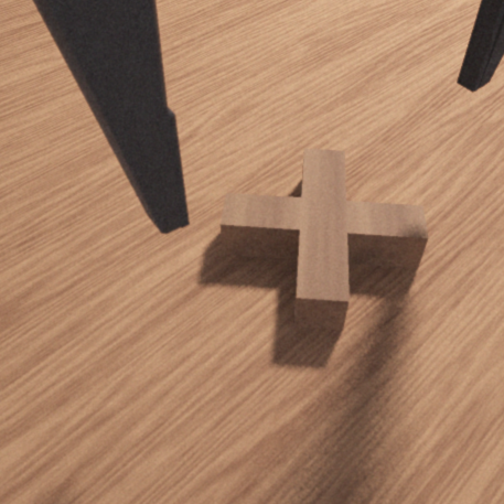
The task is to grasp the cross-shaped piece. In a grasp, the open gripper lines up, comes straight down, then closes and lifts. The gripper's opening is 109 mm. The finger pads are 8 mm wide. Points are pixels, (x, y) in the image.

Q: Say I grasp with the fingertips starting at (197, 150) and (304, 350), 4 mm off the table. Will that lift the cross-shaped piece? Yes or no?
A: No
